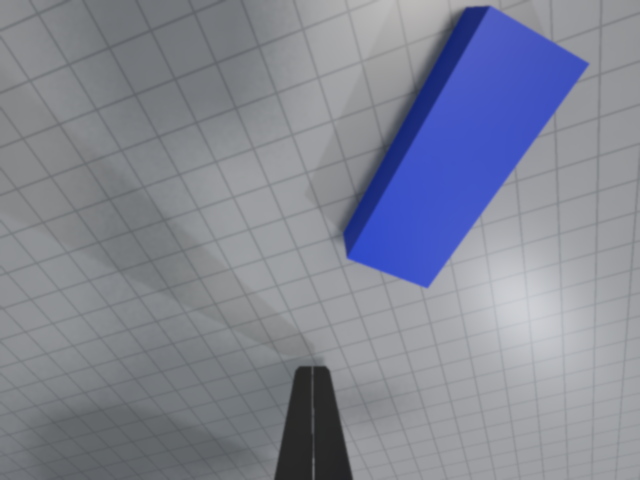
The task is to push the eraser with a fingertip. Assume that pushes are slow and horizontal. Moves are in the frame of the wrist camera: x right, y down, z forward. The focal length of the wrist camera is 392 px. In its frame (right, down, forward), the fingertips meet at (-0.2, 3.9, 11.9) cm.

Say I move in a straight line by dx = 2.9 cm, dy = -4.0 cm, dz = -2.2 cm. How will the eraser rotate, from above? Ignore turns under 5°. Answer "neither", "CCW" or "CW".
CCW

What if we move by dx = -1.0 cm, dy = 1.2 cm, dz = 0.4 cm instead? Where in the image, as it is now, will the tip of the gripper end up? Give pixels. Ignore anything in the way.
(280, 401)
